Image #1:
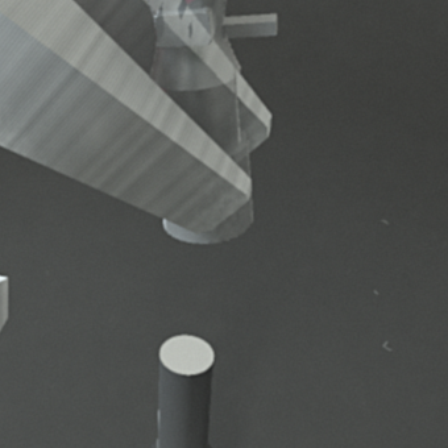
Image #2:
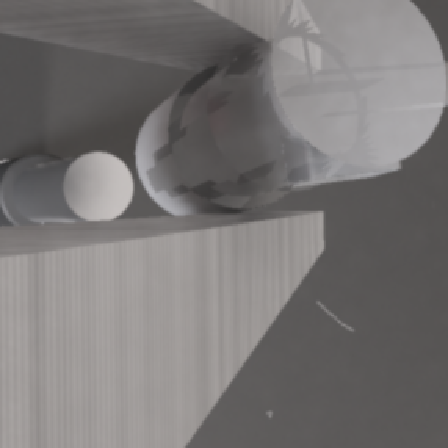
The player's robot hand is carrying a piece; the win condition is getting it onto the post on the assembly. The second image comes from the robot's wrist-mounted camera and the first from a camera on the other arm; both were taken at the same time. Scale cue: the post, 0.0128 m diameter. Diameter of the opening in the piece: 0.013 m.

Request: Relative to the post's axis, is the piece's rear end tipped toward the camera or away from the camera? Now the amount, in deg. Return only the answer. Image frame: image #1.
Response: 6° away

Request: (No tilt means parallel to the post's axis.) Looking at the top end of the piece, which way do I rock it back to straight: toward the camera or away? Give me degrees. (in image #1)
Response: Toward the camera, 6°

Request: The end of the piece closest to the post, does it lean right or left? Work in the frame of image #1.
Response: It leans right.

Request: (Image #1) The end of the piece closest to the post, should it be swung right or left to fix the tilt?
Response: It should be swung left.

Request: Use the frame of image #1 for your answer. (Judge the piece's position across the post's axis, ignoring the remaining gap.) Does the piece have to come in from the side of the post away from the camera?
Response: Yes

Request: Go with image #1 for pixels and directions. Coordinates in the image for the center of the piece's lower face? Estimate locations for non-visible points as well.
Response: x=208, y=221

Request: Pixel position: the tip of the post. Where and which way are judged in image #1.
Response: x=186, y=354

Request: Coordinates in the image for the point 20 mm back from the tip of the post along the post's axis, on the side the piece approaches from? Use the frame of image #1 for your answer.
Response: x=189, y=291

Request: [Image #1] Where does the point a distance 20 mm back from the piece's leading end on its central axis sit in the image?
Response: x=200, y=137

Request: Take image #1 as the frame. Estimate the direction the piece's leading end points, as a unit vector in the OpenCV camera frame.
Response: [0.15, 0.89, 0.44]

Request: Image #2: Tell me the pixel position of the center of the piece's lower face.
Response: x=200, y=157

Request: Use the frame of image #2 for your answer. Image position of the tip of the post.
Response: x=99, y=186

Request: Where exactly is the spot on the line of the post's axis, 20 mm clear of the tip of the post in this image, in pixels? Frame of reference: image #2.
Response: x=138, y=182

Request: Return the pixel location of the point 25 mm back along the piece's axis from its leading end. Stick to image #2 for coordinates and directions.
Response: x=257, y=126

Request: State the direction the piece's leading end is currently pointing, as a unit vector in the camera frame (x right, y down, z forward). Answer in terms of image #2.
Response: [-0.46, 0.13, 0.88]

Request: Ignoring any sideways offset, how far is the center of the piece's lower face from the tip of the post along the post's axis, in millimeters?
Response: 38 mm

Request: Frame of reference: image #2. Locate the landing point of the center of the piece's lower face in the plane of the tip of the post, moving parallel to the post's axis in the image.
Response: x=113, y=171

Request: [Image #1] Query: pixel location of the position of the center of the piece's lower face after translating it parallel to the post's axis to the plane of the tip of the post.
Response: x=200, y=348

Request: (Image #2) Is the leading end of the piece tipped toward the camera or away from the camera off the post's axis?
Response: Away
